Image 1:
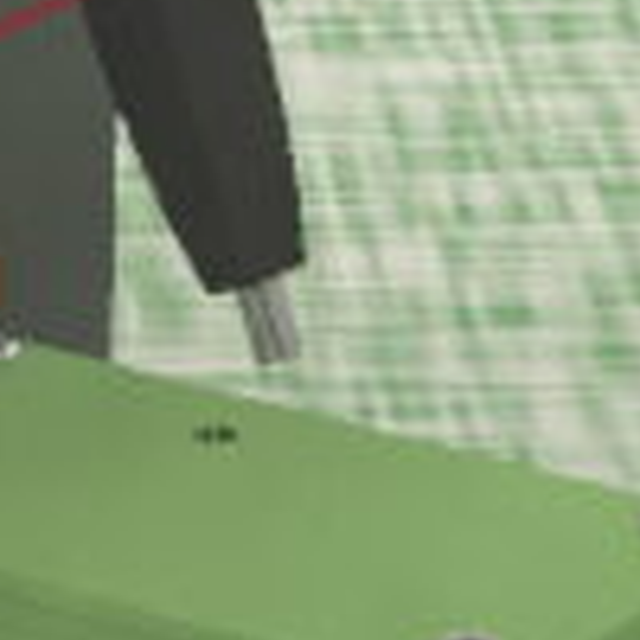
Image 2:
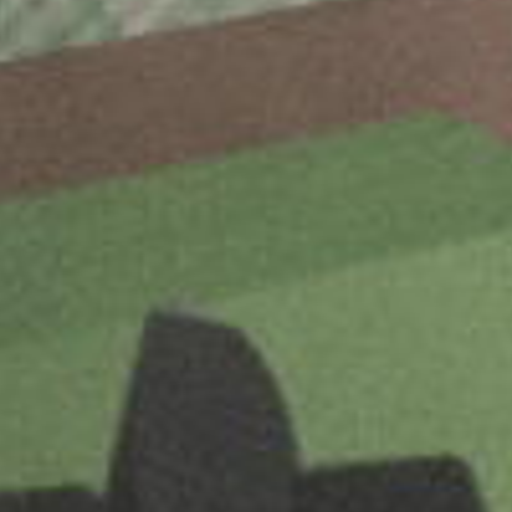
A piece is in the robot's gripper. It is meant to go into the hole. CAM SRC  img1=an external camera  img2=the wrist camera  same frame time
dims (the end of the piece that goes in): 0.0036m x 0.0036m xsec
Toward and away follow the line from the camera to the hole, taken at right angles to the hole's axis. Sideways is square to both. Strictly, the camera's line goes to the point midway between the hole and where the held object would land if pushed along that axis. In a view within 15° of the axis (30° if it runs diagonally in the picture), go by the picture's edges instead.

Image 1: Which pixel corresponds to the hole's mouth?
(214, 434)
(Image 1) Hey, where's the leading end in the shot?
(281, 359)
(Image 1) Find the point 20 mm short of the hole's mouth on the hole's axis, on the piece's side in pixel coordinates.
(221, 202)
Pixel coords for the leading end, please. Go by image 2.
(183, 320)
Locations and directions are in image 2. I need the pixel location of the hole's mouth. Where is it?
(168, 416)
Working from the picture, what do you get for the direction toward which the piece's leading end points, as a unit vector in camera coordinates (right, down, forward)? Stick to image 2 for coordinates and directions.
[-0.01, -0.24, 0.97]
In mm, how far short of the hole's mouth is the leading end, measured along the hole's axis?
3.6 mm
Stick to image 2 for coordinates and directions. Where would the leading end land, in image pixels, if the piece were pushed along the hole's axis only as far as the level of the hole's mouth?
(163, 306)
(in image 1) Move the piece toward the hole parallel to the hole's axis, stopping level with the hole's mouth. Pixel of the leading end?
(280, 400)
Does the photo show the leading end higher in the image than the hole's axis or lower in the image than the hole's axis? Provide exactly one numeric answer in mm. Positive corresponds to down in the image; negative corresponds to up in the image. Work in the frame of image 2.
-6.6
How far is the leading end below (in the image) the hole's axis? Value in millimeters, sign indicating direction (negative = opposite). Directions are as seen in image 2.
-6.6
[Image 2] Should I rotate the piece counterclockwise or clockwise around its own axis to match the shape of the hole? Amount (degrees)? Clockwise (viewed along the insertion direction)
Hard to tell from this view: probably between 3° clockwise and 29° counterclockwise. I'd look again from closer, or from another side.
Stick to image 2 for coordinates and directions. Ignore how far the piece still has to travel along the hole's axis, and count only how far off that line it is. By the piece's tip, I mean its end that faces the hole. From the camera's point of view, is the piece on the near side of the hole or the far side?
The near side.
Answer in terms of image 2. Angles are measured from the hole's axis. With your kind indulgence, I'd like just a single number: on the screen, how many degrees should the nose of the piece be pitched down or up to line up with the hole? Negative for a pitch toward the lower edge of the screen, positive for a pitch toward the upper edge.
-16°
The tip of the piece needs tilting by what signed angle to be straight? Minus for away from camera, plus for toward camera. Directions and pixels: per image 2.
+18°
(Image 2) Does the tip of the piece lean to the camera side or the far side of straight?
It leans to the far side, by 18°.
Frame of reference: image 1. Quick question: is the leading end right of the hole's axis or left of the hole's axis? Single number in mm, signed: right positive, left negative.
5.3
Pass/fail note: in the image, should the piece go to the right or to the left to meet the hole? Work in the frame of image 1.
To the left
